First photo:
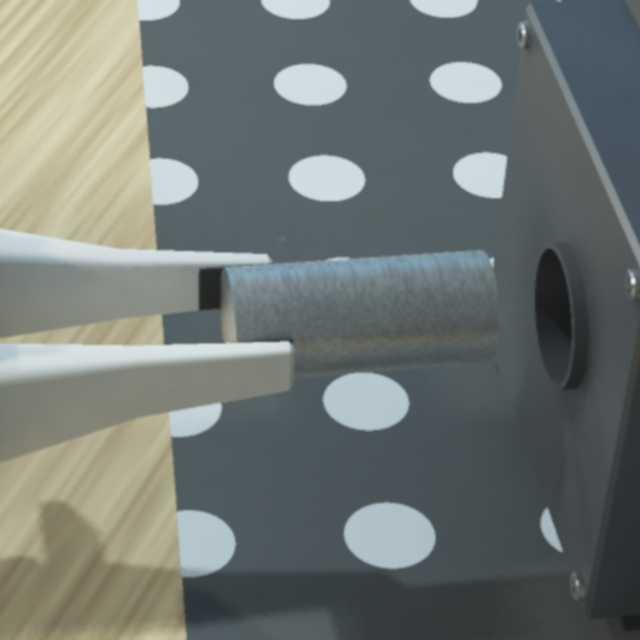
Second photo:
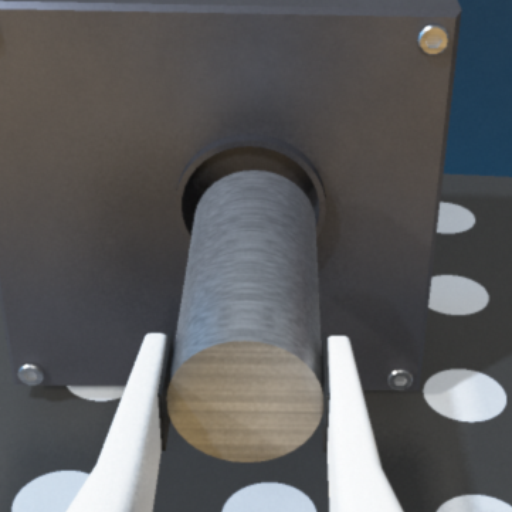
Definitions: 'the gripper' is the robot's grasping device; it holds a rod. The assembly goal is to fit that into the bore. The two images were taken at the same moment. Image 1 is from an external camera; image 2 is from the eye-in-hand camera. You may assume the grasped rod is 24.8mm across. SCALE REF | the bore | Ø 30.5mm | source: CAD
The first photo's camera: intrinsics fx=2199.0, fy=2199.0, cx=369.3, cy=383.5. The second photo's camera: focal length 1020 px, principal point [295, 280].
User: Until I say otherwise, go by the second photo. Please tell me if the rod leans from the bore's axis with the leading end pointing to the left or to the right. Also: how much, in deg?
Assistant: 0.0°
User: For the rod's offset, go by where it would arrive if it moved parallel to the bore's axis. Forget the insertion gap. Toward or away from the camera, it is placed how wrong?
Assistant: Too much toward the camera
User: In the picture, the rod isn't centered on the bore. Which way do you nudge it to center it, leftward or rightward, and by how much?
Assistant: Leftward, 1.2 mm
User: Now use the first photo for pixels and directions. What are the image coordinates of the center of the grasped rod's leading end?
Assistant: [485, 306]
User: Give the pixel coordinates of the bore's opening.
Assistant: [552, 316]
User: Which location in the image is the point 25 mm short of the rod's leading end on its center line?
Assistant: [373, 314]
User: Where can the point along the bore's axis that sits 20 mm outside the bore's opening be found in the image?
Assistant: [465, 322]
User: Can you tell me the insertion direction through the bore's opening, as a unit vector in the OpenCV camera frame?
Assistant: [0.98, -0.08, 0.18]
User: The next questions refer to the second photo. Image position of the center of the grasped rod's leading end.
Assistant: [255, 224]
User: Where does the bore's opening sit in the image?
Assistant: [250, 209]
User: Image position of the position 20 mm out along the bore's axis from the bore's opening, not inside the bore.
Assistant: [247, 256]
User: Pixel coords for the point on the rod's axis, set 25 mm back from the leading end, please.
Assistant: [251, 292]
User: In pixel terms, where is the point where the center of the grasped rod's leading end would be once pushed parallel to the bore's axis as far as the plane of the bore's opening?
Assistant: [257, 187]
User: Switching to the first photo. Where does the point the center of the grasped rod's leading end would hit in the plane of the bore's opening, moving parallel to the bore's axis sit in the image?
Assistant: [557, 301]
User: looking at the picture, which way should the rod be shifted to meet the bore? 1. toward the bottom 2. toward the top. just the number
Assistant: 1
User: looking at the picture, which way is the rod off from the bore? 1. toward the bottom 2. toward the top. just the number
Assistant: 2
